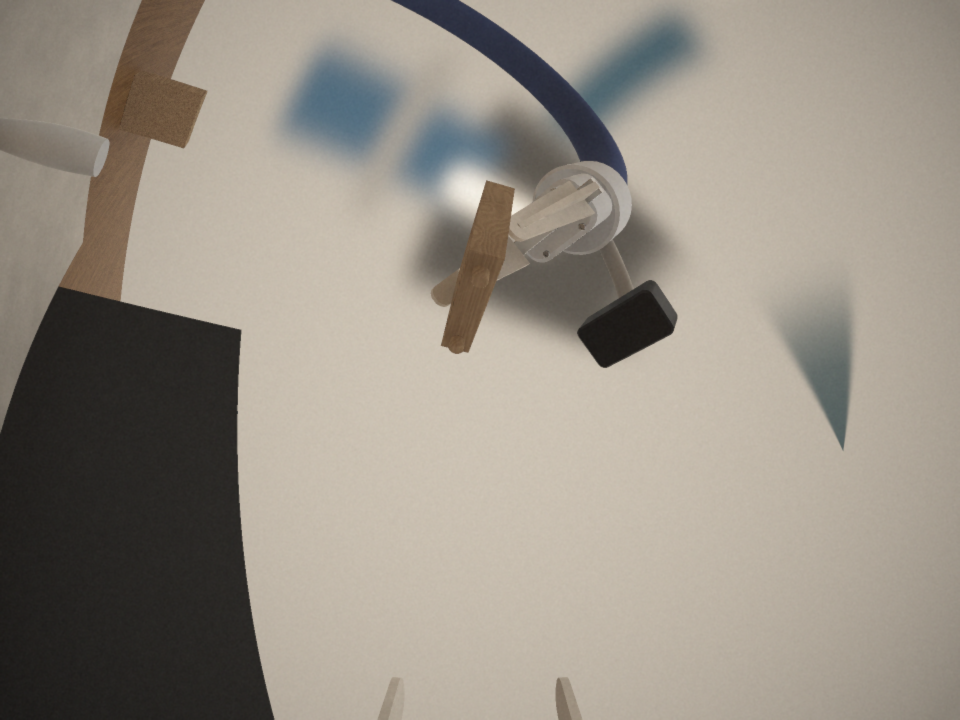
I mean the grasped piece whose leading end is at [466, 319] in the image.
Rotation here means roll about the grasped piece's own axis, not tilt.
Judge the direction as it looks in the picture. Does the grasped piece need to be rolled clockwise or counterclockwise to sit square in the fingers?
Clockwise
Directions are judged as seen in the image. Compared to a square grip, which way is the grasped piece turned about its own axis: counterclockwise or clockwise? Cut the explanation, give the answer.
Counterclockwise
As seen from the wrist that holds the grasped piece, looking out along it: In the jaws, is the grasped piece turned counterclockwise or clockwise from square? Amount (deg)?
24° clockwise
